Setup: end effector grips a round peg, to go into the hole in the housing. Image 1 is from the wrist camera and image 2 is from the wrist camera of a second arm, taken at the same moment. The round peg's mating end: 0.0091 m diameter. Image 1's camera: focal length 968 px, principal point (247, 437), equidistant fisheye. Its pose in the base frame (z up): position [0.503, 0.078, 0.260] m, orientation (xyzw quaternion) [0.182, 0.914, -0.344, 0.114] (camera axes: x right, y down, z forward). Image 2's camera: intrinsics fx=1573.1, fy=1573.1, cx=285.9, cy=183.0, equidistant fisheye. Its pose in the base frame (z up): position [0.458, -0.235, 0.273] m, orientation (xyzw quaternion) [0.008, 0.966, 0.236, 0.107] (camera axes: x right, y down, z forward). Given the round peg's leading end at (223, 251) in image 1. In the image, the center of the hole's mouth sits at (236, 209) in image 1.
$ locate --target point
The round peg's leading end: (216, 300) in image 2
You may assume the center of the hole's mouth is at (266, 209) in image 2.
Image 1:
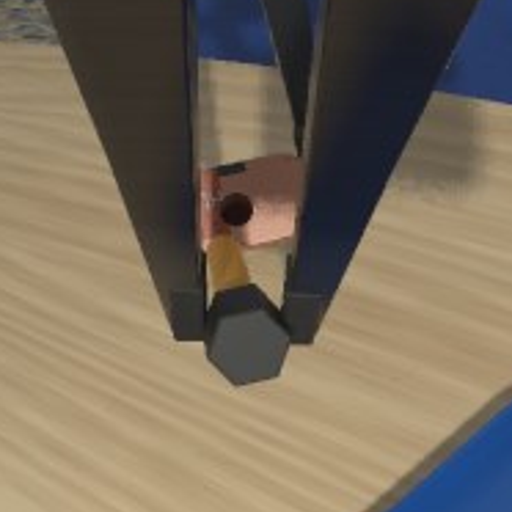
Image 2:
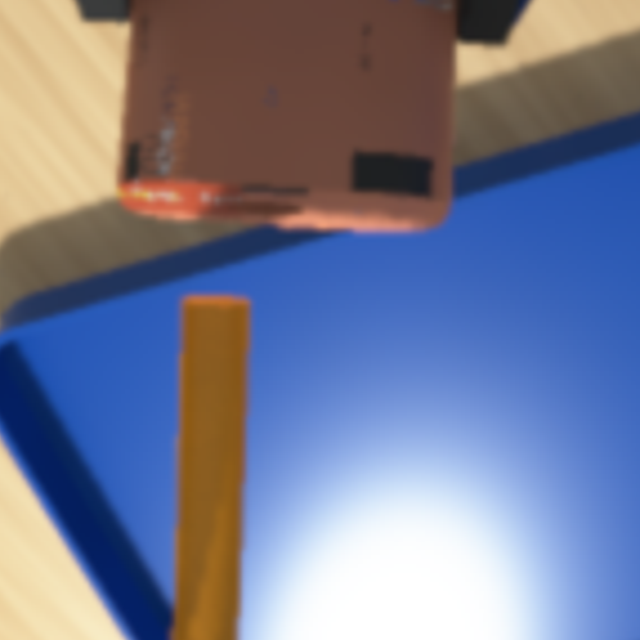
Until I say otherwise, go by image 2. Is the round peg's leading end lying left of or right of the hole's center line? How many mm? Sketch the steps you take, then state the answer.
Tip at (216, 300), hole at (266, 209)
Gap along the axis ≈ 10.4 mm
Pushed straight in, it lands at (221, 222)
Its miss has a component of 43.4 px left
Scale that way ≈ 7.79 px/mm
Offset = 43.4 / 7.79 = 5.6 mm
Final answer: left, 5.6 mm
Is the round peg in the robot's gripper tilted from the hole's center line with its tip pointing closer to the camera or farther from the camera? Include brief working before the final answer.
If it were straight, the round peg would be seen about 82° from end-on
It's seen about 98° from end-on
Its back end leans 98 - 82 = 16° farther from the camera, so its tip points closer to the camera
Final answer: closer
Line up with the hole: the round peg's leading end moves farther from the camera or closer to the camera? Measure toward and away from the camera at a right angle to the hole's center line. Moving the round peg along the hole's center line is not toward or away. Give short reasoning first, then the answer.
Tip at (216, 300), hole at (266, 209)
Gap along the axis ≈ 10.4 mm
Pushed straight in, it lands at (221, 222)
Its miss has a component of 16.2 px farther from the camera
Scale that way ≈ 1.44 px/mm
Offset = 16.2 / 1.44 = 11.2 mm
Final answer: closer
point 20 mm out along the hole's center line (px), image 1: (235, 203)
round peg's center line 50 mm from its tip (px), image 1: (237, 303)
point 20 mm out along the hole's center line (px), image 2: (256, 368)
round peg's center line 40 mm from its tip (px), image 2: (207, 591)
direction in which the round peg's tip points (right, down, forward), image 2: [0.04, -1.00, -0.07]
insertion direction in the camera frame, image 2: [0.06, -0.98, 0.21]
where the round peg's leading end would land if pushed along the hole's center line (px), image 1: (224, 253)
